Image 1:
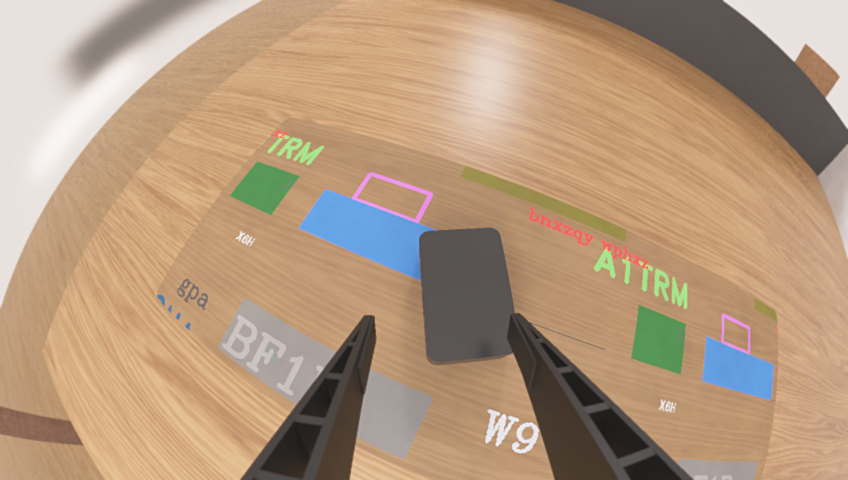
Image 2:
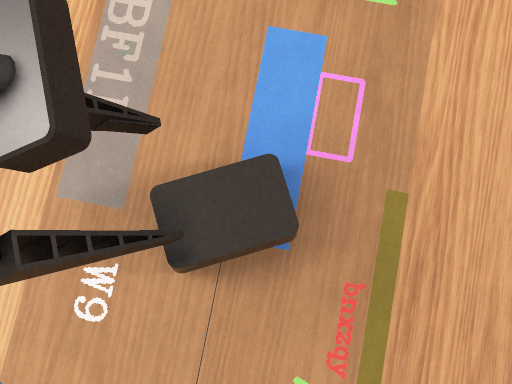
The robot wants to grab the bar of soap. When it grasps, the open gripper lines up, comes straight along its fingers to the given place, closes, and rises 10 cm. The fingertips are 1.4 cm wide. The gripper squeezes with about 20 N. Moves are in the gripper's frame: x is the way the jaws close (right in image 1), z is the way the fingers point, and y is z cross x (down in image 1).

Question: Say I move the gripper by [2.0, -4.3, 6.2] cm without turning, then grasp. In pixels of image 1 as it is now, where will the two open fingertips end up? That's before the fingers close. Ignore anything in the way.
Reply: [418, 210] and [518, 211]

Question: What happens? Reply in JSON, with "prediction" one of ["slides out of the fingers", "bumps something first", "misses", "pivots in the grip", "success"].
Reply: {"prediction": "misses"}

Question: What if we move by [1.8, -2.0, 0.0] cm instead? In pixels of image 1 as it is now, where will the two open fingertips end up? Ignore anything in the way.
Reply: [413, 290] and [549, 287]

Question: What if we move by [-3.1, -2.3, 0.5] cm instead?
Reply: [309, 277] and [444, 279]
